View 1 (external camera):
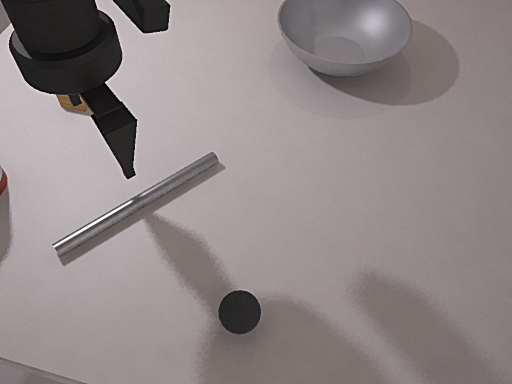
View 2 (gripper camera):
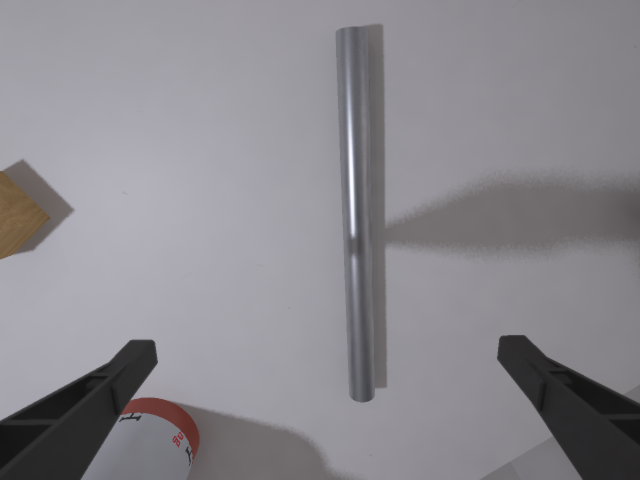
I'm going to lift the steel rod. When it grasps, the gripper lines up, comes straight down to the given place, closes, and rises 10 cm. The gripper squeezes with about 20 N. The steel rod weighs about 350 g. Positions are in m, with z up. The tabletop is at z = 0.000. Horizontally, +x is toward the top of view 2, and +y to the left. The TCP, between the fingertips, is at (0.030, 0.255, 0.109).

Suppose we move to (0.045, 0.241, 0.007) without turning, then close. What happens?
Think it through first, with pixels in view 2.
Open fingertips: (255, 233) and (446, 230)
Their height above the table: 0.007 m
Way in: clear.
The fingers overlap it by 0.009 m from their tips.
Width at the pads: 0.015 m
Once gripped, the pads press on it head-on.
Weight: about 350 g
Center of mass: (357, 234), 0.002 m horizontally from the middle of where it's gripped
The pads can hold that.
Answer: It's held firmly, and lifts cleanly.

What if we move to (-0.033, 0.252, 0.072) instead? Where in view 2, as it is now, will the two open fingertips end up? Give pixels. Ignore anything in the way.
(213, 430) and (450, 428)

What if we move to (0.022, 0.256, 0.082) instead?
(185, 333) and (461, 330)

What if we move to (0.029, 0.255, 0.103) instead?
(165, 346) and (488, 342)

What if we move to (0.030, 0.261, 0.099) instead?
(152, 337) and (466, 333)
